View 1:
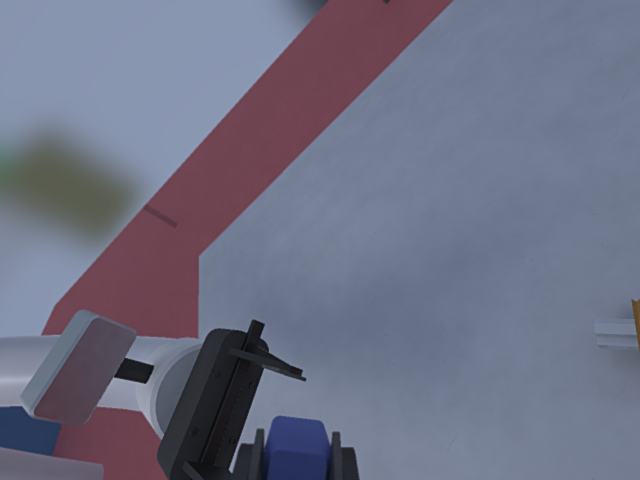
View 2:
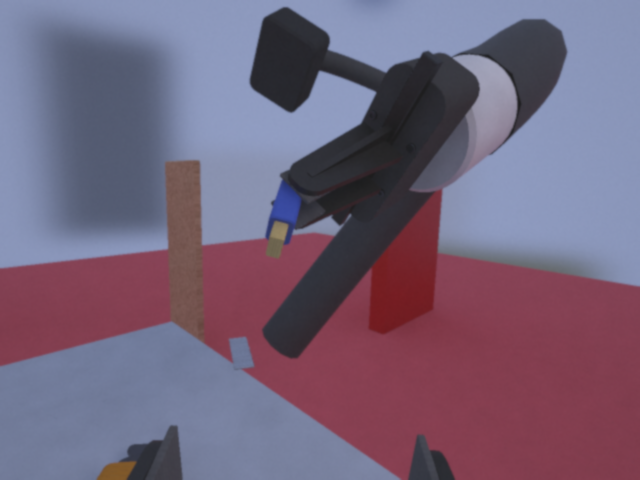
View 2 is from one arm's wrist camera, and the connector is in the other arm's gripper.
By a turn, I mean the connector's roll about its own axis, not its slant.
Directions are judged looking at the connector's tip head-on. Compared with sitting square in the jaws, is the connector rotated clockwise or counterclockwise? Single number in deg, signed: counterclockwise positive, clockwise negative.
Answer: +4
